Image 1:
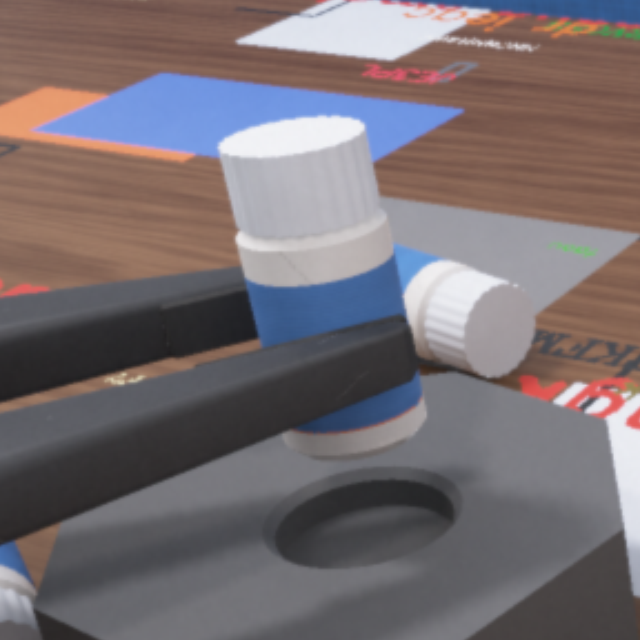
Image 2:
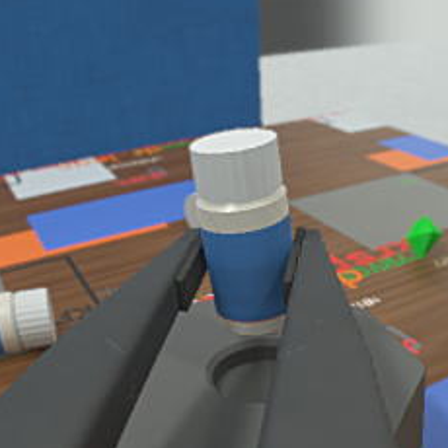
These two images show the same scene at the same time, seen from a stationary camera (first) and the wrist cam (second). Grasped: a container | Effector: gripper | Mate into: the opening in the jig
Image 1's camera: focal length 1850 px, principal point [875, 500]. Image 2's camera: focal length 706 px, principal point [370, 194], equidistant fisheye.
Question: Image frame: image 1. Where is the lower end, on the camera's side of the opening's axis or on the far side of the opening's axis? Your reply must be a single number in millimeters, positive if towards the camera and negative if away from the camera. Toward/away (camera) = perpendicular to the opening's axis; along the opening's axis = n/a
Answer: -0.3
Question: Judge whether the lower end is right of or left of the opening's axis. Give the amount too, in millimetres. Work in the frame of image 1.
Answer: 1.7 mm right
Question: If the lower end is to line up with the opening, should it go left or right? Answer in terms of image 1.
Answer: Left
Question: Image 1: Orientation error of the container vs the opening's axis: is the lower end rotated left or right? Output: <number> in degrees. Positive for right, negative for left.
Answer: 1
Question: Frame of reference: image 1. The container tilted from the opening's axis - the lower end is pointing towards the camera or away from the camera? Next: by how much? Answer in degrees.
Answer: 5° towards
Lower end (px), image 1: [358, 436]
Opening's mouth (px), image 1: [363, 515]
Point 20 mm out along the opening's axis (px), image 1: [340, 407]
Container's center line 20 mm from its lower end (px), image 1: [332, 319]
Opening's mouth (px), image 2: [263, 368]
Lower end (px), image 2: [261, 320]
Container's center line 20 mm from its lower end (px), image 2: [249, 251]
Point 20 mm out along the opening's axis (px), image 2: [258, 304]
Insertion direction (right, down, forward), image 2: [0.00, 0.94, 0.34]
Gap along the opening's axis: 14.2 mm
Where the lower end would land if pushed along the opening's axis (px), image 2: [264, 364]
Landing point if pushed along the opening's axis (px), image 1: [373, 512]
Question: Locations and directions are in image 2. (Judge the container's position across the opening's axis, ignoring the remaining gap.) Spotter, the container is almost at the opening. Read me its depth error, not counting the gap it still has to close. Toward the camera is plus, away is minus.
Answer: -1.7 mm
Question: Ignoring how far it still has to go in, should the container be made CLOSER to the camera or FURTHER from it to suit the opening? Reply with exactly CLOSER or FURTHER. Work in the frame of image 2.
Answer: CLOSER
